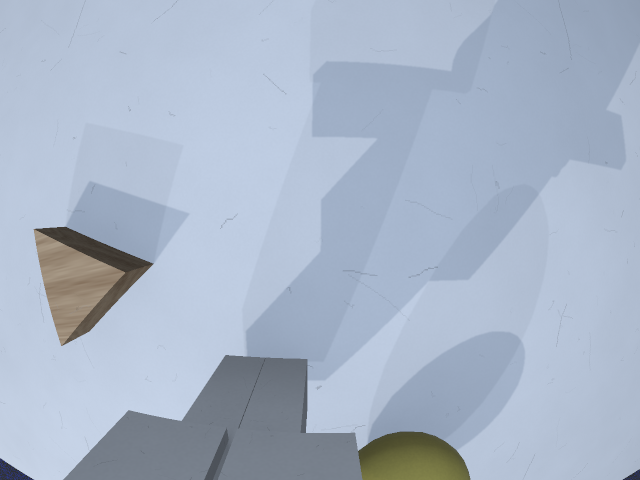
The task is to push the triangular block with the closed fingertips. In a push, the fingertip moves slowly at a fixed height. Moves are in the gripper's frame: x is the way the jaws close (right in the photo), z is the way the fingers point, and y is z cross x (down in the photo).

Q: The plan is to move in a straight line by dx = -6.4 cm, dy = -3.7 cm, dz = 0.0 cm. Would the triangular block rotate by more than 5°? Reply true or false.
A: true
